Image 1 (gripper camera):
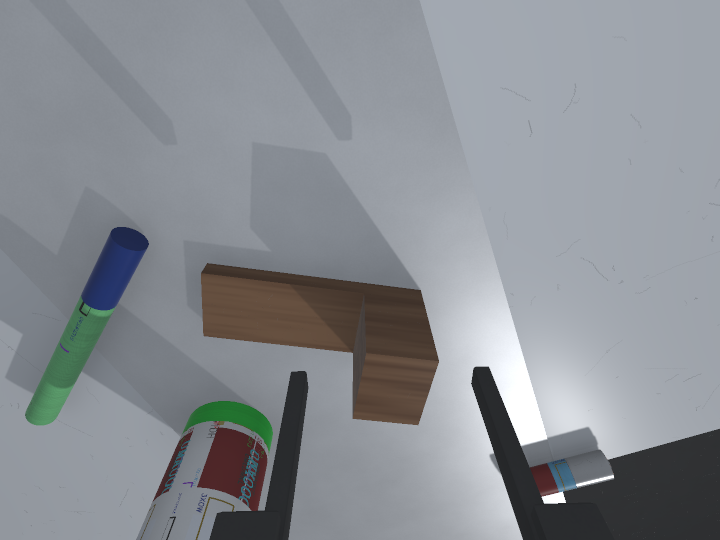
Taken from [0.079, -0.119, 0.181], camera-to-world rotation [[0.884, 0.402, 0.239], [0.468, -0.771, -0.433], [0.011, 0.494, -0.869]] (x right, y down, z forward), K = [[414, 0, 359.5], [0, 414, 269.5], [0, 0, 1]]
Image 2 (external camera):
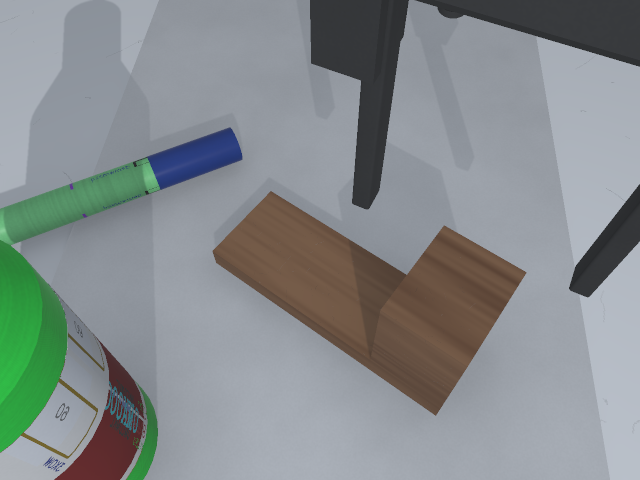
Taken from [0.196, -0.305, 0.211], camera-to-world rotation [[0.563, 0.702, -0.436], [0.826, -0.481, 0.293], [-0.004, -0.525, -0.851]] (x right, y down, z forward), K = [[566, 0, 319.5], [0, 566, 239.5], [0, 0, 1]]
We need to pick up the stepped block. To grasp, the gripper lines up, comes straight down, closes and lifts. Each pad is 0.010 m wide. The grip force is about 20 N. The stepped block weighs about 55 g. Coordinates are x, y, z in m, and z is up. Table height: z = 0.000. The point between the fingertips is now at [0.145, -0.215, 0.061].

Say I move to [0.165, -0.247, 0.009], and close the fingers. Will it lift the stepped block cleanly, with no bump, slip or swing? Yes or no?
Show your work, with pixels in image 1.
Open fingertips: [326, 360] and [444, 357]
Their height above the table: 0.009 m
Way in: clear.
The fingers overlap it by 0.044 m from their tips.
They only catch its edge, so the first finger pushes it aside.
Answer: No
